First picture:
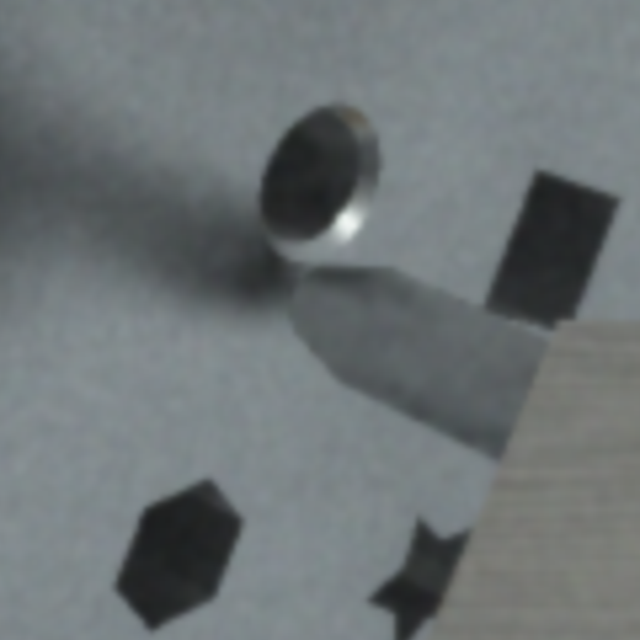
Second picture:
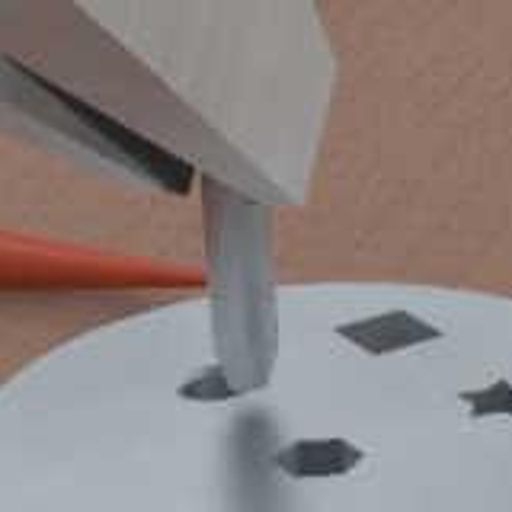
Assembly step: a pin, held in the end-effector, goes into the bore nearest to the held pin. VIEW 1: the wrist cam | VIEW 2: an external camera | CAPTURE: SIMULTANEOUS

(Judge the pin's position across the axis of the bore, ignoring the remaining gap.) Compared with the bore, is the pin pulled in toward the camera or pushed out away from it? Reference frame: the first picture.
Pushed out
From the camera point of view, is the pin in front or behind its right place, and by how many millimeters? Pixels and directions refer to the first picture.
Behind, 1.8 mm
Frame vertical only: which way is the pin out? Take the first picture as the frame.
Toward the bottom
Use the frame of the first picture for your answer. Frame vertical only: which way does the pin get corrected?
Toward the top
